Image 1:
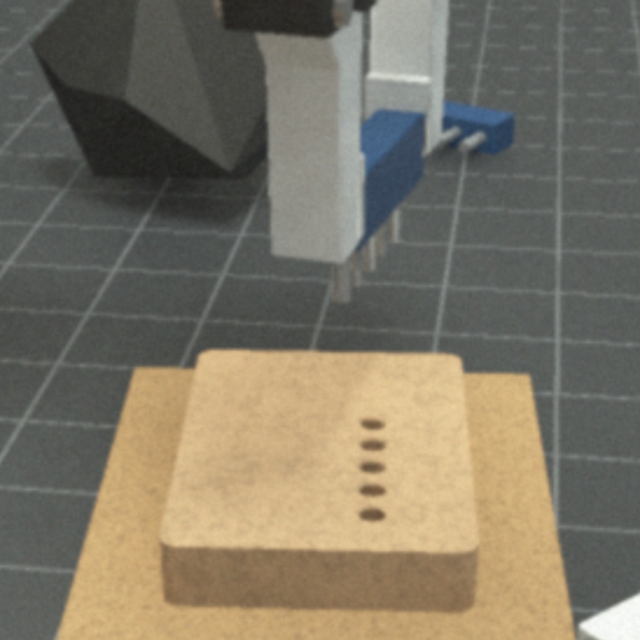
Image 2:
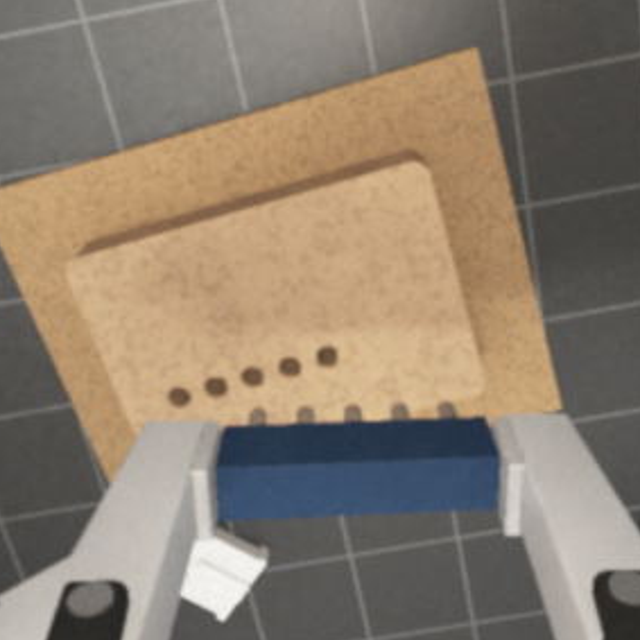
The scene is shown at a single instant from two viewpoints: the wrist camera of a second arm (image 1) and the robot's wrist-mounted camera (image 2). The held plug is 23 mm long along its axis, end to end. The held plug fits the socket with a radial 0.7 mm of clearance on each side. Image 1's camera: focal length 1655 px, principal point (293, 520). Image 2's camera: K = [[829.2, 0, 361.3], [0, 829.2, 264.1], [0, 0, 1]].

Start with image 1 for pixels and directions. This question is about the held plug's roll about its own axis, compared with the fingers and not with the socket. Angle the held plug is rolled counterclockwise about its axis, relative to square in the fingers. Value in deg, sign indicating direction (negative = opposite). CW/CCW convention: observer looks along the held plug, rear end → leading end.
0

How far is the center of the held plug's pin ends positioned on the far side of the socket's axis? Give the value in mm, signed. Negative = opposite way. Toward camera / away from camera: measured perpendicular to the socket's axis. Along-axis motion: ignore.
22

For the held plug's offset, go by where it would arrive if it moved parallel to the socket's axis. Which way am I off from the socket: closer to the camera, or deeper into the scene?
Deeper into the scene.

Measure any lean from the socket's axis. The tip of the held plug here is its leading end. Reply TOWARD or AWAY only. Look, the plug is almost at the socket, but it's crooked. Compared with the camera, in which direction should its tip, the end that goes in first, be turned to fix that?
AWAY

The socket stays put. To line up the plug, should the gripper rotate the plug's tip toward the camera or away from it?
Rotate the tip 2° away from the camera.

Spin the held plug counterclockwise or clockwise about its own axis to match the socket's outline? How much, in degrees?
counterclockwise, 16°

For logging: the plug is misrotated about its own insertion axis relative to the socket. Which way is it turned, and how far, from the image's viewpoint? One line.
clockwise 16 degrees
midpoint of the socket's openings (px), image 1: (372, 465)
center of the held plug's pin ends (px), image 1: (367, 268)
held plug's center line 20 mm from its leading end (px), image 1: (370, 156)
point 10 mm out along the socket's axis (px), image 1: (374, 414)
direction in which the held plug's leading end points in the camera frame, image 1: [0.00, 0.88, 0.48]
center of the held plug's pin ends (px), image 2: (352, 412)
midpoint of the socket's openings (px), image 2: (252, 378)
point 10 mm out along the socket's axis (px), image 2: (247, 402)
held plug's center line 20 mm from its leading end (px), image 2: (358, 479)
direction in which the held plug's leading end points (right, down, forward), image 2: [-0.06, -0.33, 0.94]
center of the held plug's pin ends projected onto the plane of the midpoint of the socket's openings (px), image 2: (351, 343)
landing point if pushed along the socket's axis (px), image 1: (364, 408)

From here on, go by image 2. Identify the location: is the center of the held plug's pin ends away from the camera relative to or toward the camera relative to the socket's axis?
toward

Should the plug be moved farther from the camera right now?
Yes
